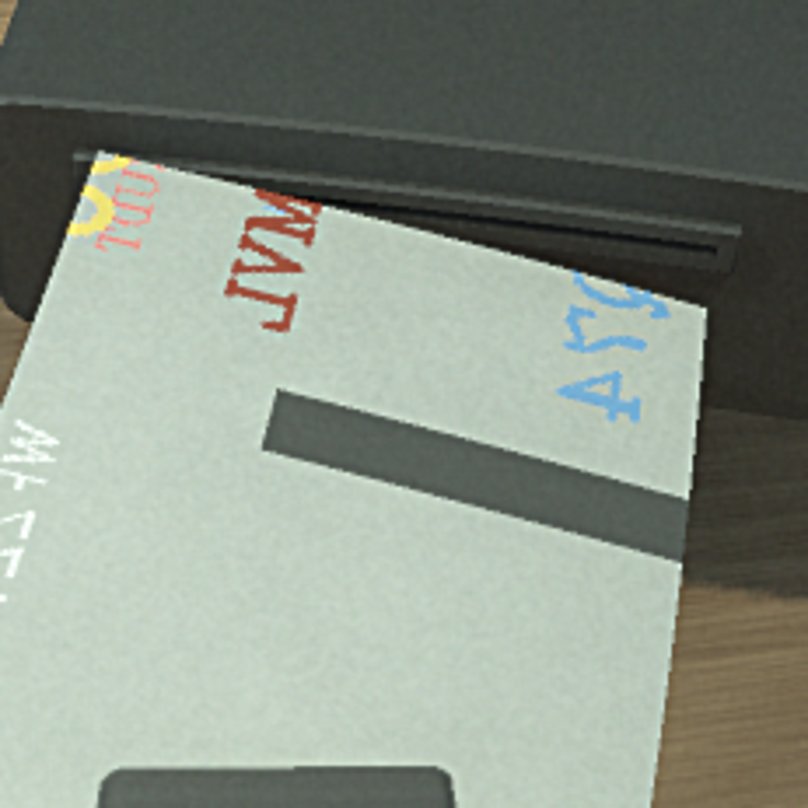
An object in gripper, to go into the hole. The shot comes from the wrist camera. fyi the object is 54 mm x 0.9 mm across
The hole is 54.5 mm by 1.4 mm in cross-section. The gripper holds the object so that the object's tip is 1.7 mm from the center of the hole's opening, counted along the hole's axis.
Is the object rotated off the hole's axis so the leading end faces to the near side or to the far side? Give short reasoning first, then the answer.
If it were straight, the object would be seen about 44° from end-on
It's seen about 46° from end-on
Its rear end leans 46 - 44 = 2° to the far side, so its leading end points to the near side
Answer: near side

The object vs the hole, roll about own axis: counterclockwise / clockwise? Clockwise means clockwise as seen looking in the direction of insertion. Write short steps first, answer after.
Across its leading end, its midline runs from (114, 157) to (689, 306)
Matched to the hole, that would run from (114, 184) to (699, 279)
So it's rolled about 8° clockwise
Answer: clockwise

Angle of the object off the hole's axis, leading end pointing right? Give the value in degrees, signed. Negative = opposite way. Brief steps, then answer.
Leading end at (404, 228)
50 mm back along its center line: (282, 733)
If it were straight, that would be at (328, 730)
The difference has a component of 44.5 px left
At about 14.25 px/mm, that's 44.5 / 14.25 = 3.1 mm
Its rear end leans asin(3.1 / 50) = 4° that way, so its leading end points right
Answer: 4

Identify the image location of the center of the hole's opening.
(405, 212)

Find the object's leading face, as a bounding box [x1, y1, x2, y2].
[114, 153, 691, 309]

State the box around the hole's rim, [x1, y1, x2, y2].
[105, 176, 707, 256]

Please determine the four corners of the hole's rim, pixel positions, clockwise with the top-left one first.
(105, 176), (707, 245), (705, 256), (106, 187)

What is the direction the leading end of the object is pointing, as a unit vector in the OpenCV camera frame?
[0.30, -0.81, 0.49]

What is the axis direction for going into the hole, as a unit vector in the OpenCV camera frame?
[0.25, -0.81, 0.54]

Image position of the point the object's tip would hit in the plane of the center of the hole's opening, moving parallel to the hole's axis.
(405, 214)

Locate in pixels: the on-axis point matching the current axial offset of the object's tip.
(403, 226)
